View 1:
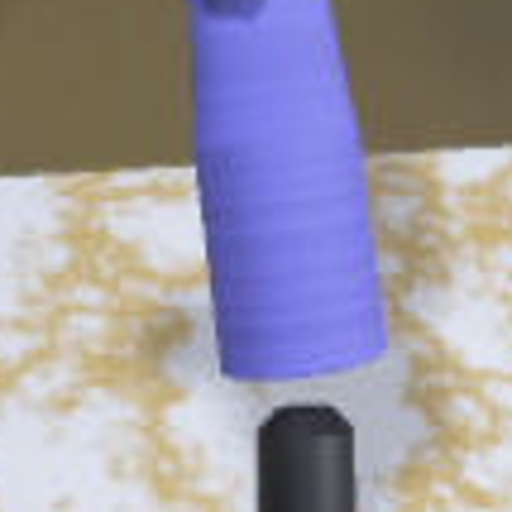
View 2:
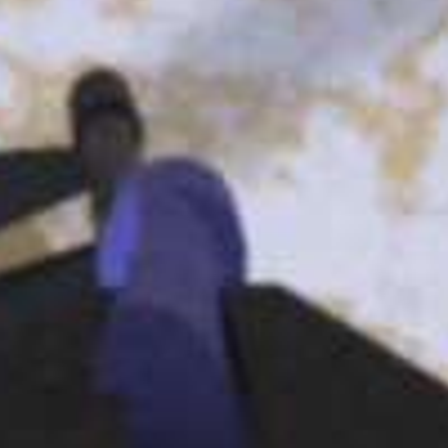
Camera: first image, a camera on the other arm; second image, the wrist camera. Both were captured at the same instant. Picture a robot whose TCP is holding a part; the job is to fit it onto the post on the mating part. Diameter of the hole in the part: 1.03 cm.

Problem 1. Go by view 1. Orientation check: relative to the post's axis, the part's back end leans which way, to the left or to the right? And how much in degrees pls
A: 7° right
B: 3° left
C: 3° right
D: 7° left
D
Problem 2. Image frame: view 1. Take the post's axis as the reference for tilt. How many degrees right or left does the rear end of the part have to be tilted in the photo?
7° right.
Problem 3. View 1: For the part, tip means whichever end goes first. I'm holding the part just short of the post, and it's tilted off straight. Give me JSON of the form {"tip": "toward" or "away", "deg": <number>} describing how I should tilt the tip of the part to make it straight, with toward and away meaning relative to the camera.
{"tip": "toward", "deg": 4}
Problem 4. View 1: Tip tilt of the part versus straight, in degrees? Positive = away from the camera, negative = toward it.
+4°
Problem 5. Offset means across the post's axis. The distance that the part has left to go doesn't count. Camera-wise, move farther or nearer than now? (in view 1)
Nearer
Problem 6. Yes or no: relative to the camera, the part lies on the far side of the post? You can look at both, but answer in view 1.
Yes
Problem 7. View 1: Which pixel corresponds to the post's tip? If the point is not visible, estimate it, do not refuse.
(304, 408)
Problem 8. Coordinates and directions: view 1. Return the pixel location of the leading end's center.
(304, 361)
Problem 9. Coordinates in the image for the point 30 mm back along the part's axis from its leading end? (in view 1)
(266, 71)
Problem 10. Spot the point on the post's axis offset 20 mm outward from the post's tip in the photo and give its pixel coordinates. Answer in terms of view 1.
(301, 200)
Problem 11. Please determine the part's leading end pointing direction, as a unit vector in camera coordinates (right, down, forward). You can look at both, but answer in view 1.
[0.13, 0.99, -0.06]
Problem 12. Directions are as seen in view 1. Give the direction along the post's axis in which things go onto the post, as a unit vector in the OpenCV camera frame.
[0.02, 0.99, -0.13]
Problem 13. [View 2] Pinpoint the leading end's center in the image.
(175, 222)
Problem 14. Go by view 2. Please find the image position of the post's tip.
(128, 231)
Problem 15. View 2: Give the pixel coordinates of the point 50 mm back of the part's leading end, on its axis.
(172, 332)
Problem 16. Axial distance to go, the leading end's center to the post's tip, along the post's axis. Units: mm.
4 mm
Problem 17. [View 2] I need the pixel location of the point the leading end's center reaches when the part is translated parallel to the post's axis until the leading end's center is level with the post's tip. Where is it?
(172, 214)
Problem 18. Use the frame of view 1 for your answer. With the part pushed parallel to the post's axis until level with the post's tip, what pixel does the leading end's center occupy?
(305, 398)
